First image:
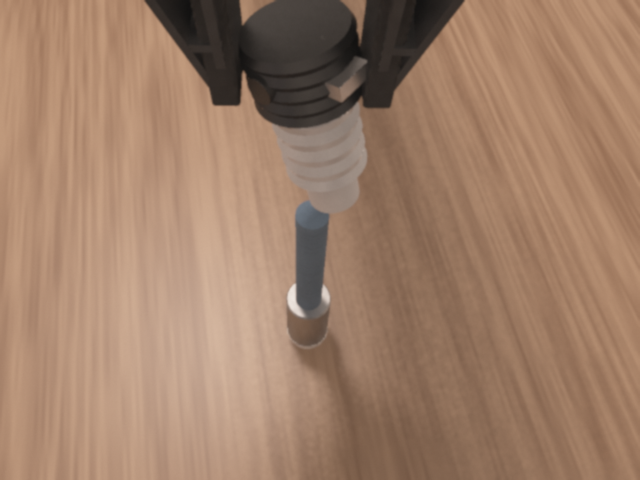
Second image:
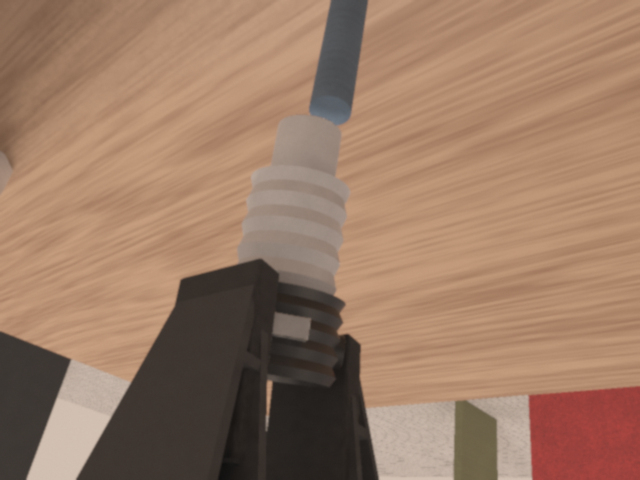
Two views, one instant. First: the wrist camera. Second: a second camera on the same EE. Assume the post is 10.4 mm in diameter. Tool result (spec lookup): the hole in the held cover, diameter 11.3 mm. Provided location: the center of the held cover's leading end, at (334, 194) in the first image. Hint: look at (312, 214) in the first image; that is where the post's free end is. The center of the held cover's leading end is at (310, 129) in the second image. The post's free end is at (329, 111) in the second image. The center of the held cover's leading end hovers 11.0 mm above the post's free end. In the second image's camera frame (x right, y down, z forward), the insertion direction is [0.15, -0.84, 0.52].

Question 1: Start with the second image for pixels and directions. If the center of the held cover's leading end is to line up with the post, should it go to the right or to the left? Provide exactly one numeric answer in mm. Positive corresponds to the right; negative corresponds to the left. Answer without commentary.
3.8
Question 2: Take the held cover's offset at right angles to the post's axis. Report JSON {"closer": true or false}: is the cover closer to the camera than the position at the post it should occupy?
{"closer": true}
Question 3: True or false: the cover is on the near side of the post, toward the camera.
True
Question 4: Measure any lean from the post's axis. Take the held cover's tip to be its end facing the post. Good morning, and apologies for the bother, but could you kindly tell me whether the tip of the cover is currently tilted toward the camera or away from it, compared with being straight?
Toward
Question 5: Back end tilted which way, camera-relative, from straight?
Away from the camera.
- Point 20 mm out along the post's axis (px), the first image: (314, 176)
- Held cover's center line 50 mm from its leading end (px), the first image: (299, 47)
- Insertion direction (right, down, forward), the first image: [-0.02, 0.50, 0.87]
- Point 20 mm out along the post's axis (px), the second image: (318, 176)
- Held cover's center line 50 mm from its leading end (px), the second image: (272, 351)
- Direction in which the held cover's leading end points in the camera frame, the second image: [0.15, -0.94, 0.29]
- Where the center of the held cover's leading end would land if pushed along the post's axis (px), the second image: (317, 94)
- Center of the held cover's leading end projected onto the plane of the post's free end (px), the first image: (332, 214)
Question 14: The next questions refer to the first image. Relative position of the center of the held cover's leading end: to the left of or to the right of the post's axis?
Right
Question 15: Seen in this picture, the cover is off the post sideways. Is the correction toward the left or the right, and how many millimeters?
Toward the left, 6.0 mm
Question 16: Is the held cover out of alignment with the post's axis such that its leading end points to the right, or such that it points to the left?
Right
